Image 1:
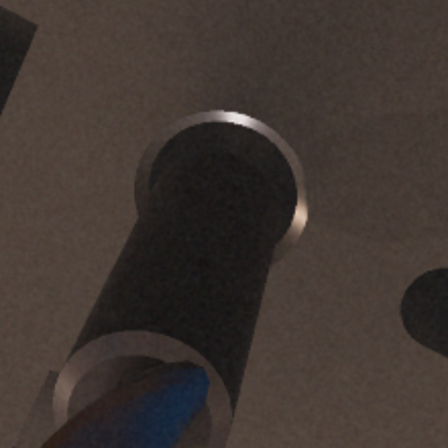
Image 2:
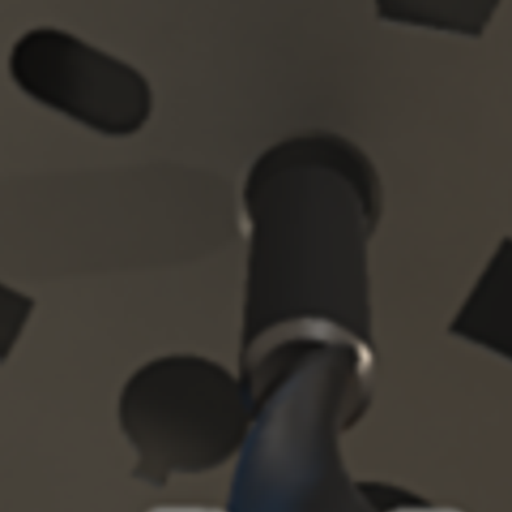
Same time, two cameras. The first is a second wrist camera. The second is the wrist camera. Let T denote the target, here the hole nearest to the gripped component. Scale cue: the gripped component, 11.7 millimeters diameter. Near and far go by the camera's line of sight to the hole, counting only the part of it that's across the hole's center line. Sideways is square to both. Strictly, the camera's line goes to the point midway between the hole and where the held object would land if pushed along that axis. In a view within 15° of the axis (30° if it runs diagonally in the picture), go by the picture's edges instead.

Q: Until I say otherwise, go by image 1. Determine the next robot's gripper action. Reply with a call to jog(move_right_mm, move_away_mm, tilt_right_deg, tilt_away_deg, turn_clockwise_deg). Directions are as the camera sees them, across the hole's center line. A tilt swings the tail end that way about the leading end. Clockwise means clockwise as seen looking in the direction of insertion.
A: jog(0.0, 0.0, 0, 0, 0)
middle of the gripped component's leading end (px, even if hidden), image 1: [216, 210]
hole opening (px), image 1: [221, 197]
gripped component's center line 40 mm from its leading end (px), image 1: [140, 416]
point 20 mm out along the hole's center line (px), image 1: [191, 278]
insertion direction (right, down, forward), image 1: [0.03, -0.45, 0.89]
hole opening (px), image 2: [307, 200]
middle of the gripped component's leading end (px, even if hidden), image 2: [308, 213]
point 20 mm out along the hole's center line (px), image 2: [307, 274]
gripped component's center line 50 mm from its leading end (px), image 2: [305, 440]
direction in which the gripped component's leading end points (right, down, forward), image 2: [0.00, -0.27, 0.96]
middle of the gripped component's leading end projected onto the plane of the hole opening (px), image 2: [308, 200]
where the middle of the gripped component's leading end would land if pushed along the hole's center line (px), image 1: [221, 196]
